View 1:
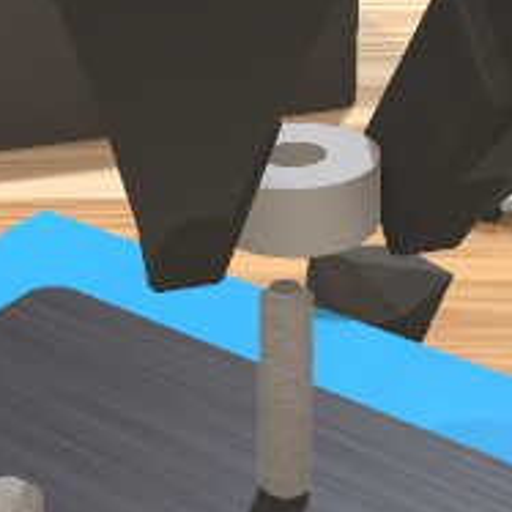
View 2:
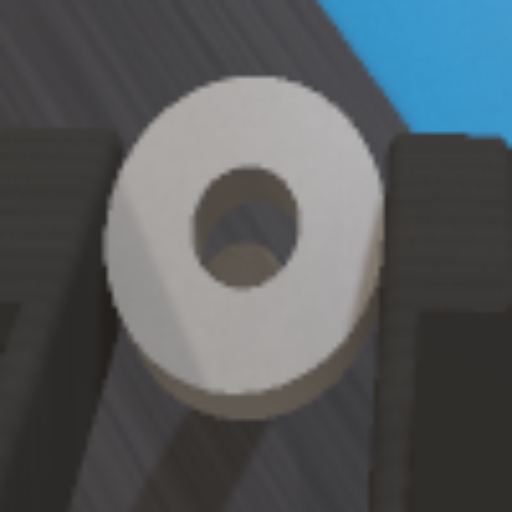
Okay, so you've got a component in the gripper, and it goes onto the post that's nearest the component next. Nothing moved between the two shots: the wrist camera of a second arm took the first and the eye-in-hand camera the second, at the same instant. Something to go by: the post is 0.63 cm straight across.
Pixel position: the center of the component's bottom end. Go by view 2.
[253, 259]
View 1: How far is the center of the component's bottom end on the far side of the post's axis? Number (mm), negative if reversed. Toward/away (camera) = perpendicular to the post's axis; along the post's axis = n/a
0.5
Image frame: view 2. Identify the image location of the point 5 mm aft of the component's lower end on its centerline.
[248, 239]
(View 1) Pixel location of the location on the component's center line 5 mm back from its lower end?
[294, 180]
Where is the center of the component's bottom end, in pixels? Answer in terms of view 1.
[296, 221]
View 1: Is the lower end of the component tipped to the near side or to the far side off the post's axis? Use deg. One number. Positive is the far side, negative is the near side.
-1.7
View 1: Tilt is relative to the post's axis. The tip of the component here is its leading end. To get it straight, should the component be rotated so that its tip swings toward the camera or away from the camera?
Away from the camera
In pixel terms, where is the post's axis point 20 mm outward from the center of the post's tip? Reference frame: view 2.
[226, 218]
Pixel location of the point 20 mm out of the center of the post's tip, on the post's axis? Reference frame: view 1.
[286, 123]
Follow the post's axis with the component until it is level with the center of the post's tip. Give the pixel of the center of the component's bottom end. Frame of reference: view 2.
[259, 285]
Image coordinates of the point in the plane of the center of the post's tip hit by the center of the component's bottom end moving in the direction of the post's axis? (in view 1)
[295, 284]
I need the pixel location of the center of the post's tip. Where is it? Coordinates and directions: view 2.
[242, 287]
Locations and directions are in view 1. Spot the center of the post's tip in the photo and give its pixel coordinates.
[285, 286]
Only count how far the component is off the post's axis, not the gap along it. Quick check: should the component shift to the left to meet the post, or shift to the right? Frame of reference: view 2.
It should shift to the left.
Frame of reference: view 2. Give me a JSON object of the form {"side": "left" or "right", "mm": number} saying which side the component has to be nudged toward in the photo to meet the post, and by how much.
{"side": "left", "mm": 1.2}
